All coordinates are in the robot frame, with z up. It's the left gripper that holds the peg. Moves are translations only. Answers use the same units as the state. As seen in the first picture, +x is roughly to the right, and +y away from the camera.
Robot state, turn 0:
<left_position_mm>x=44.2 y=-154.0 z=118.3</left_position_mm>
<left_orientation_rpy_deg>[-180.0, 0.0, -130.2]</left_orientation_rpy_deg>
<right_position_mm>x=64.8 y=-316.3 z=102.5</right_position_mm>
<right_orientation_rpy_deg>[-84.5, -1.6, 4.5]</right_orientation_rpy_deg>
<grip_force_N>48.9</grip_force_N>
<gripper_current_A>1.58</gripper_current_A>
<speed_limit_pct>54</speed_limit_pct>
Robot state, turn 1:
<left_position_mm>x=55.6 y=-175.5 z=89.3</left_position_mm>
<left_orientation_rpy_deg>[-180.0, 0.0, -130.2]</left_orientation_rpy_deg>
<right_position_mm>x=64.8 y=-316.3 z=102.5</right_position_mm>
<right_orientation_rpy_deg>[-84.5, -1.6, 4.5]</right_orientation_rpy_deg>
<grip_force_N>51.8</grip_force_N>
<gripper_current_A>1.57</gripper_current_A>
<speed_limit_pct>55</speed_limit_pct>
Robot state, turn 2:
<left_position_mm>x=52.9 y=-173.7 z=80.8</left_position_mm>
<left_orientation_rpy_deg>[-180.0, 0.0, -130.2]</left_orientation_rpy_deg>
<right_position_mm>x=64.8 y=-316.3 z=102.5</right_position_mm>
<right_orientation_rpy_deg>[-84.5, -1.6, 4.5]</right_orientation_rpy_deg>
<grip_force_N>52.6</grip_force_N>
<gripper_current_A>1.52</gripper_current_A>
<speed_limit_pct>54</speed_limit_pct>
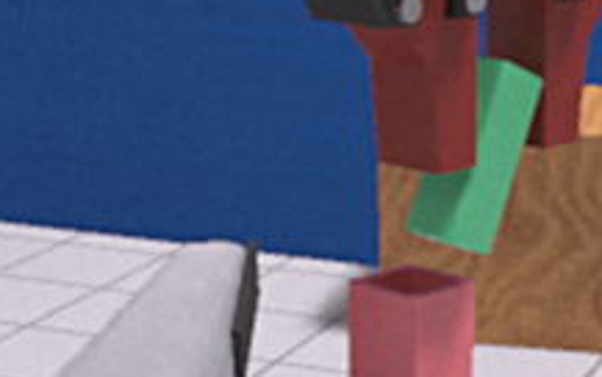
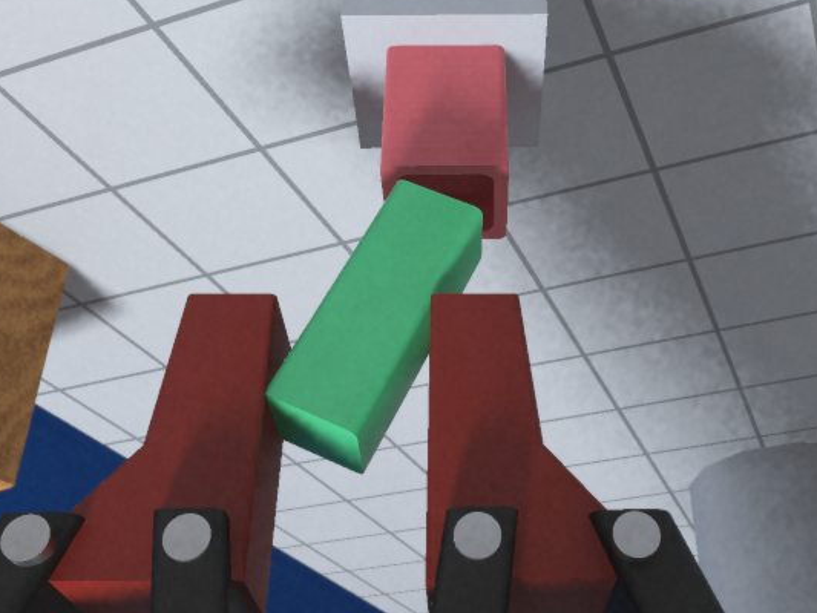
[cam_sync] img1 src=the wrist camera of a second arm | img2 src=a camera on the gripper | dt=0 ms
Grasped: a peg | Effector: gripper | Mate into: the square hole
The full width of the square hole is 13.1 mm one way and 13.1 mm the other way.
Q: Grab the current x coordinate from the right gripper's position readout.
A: 64.8
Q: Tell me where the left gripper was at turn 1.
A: x=55.6 y=-175.5 z=89.3
